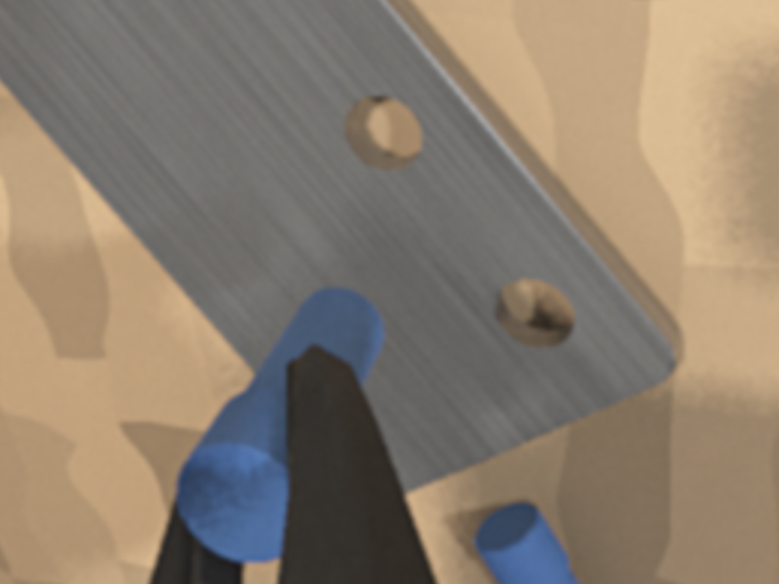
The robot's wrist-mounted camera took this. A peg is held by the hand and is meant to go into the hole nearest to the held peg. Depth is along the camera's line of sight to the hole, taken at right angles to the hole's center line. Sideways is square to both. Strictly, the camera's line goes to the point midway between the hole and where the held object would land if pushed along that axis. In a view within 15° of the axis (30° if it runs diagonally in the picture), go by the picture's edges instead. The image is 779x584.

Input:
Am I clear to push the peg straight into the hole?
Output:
No. Tilt the peg's back end 12° away from the camera, pivoting on its tip. Move the peg 12.6 mm left and 2.5 mm toward the camera. Then slide it straight in.
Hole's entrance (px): [382, 133]
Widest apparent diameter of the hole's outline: 82 px
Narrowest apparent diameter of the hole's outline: 69 px
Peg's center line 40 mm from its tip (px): [243, 497]
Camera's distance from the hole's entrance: 18.7 cm
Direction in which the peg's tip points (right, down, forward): [0.30, -0.32, 0.90]
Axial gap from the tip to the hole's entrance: 42.0 mm
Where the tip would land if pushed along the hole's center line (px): [435, 189]
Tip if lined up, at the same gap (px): [275, 260]
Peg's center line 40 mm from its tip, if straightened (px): [200, 531]
